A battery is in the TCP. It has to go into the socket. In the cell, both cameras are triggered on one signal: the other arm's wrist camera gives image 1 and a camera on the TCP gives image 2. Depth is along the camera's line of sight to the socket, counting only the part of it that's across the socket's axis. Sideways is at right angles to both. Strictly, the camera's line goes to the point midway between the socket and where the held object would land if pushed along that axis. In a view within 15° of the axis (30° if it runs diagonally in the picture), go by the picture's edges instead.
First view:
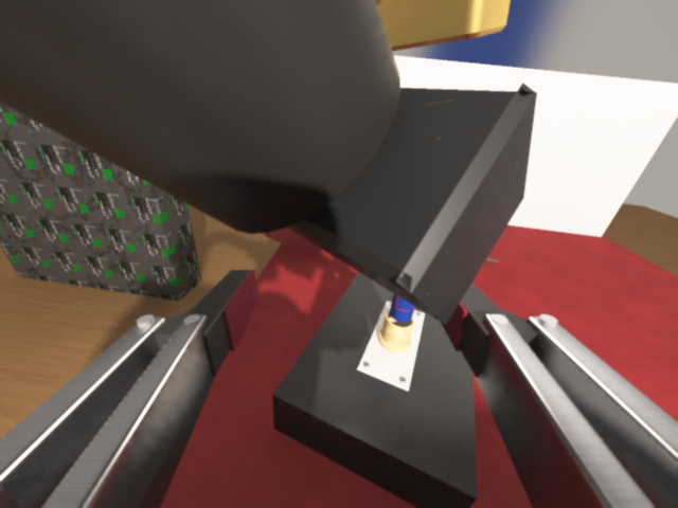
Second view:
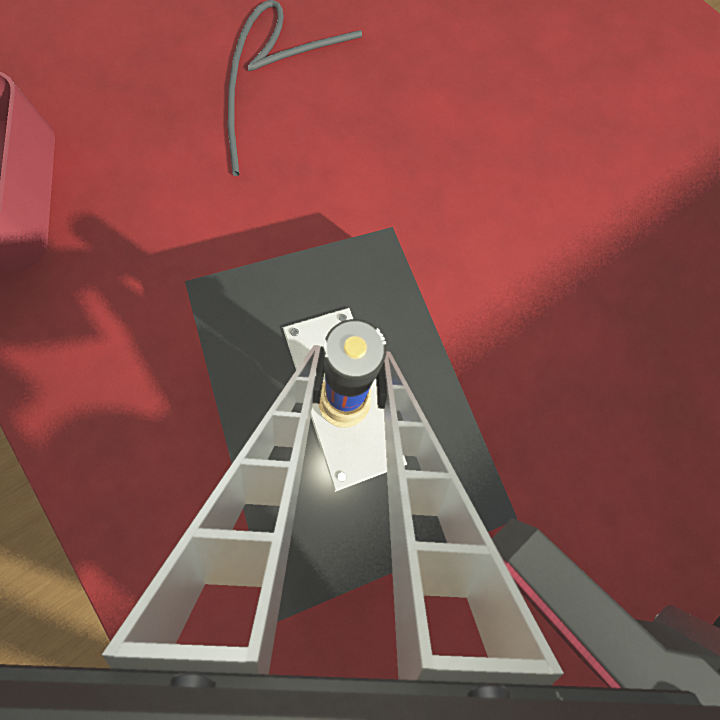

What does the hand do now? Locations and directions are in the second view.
It's lined up and straight, so push it straight in.
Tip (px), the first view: (400,314)
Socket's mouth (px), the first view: (400,317)
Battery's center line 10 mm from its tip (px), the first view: (403,305)
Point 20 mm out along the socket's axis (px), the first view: (405,298)
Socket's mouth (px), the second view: (346,392)
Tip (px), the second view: (346,391)
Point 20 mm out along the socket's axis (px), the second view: (348,382)
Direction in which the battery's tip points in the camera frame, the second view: [-0.08, 0.27, 0.96]
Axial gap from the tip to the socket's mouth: 3.4 mm
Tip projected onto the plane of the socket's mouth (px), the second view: (345,392)
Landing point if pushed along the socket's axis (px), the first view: (399,317)
